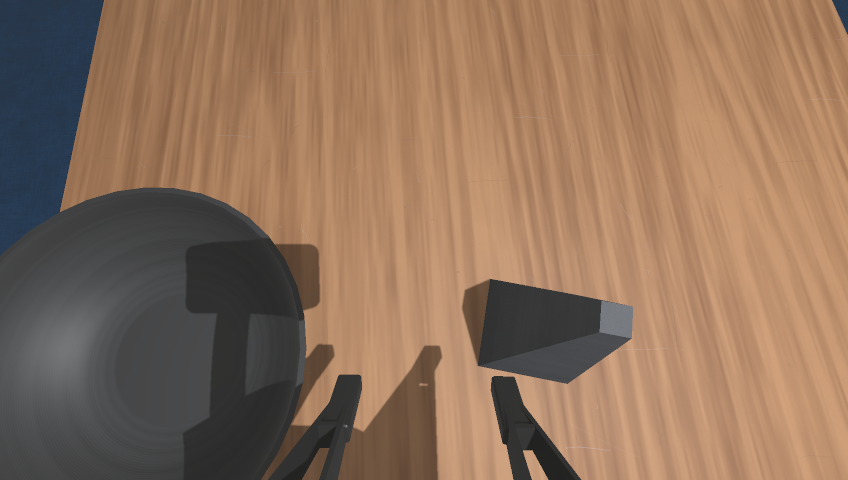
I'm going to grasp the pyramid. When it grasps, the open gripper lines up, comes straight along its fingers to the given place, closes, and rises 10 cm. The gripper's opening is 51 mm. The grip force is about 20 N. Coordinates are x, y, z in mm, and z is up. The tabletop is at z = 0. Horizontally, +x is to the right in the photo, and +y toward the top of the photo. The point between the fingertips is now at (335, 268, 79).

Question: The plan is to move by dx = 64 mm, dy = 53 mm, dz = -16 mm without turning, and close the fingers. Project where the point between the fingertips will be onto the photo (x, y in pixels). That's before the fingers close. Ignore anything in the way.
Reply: (561, 259)

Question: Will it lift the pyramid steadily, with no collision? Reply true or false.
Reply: true

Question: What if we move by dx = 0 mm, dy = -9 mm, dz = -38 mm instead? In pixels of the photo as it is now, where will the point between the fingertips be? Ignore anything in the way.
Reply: (426, 393)

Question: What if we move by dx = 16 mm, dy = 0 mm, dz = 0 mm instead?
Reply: (467, 382)

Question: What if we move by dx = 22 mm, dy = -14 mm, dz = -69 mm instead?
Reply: (464, 396)

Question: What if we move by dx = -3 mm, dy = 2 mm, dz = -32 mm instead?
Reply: (420, 371)
